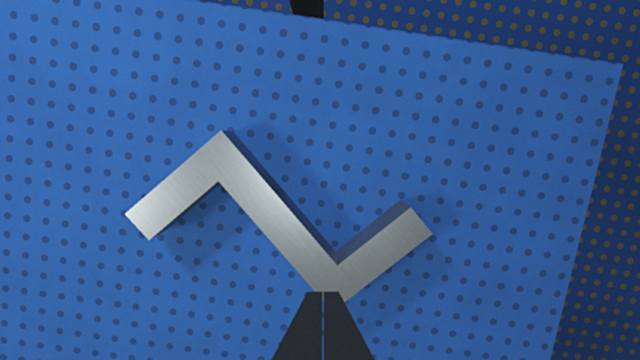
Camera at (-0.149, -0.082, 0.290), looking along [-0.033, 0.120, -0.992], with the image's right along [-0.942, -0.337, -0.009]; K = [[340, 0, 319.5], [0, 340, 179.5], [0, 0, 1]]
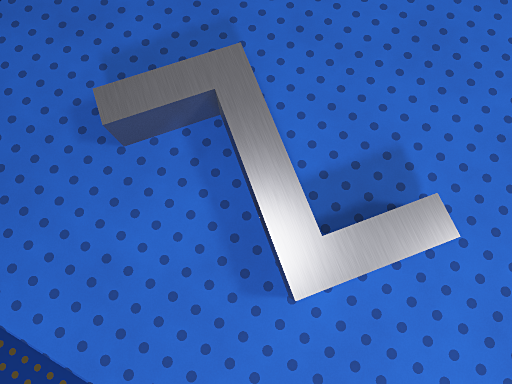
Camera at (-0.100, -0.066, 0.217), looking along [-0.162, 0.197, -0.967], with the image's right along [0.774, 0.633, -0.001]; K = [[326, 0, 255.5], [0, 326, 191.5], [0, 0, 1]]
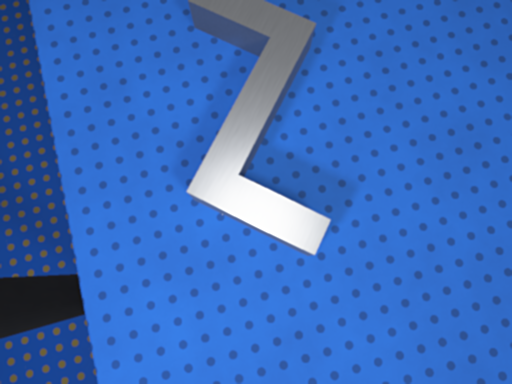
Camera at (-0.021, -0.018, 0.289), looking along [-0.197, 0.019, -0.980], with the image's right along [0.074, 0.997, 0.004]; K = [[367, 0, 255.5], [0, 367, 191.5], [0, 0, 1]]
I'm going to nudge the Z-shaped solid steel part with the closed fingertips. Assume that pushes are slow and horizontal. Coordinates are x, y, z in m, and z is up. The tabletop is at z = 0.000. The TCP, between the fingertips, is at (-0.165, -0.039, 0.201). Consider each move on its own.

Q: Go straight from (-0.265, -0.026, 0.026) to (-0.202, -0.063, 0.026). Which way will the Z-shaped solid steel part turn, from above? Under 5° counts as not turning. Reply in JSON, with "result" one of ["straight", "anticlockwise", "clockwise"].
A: {"result": "anticlockwise"}

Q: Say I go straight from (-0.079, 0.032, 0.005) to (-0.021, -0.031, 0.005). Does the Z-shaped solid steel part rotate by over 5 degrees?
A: Yes.

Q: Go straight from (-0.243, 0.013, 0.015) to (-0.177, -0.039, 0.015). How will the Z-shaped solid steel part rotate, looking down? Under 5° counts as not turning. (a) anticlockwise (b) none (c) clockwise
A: a
